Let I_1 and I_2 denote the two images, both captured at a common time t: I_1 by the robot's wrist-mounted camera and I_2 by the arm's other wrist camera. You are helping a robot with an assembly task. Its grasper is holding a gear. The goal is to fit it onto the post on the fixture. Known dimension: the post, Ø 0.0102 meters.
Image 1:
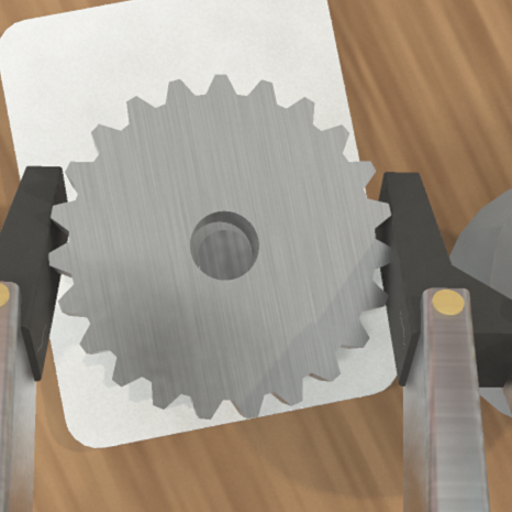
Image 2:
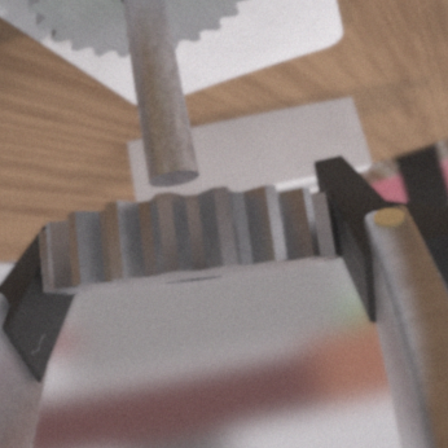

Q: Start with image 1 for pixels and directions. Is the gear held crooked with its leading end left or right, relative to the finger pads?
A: left
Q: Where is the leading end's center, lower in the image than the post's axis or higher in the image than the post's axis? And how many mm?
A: lower, 0.6 mm
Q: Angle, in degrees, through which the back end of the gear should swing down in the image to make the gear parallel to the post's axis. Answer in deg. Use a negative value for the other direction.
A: 0
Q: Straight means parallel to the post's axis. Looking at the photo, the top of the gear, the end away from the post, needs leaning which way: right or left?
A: left
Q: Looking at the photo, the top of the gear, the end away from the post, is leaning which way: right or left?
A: right
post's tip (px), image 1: (224, 257)
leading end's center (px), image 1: (219, 254)
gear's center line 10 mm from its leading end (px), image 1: (224, 246)
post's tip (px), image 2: (174, 179)
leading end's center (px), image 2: (186, 225)
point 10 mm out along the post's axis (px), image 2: (183, 227)
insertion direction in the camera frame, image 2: [-0.20, -0.96, 0.21]
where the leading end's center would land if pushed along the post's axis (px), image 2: (177, 177)
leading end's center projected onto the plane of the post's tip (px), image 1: (220, 260)
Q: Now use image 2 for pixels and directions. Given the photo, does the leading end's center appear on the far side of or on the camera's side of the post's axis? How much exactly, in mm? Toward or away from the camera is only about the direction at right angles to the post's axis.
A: camera's side, 0.8 mm
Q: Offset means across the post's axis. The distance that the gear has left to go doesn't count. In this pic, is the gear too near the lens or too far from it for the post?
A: Too near
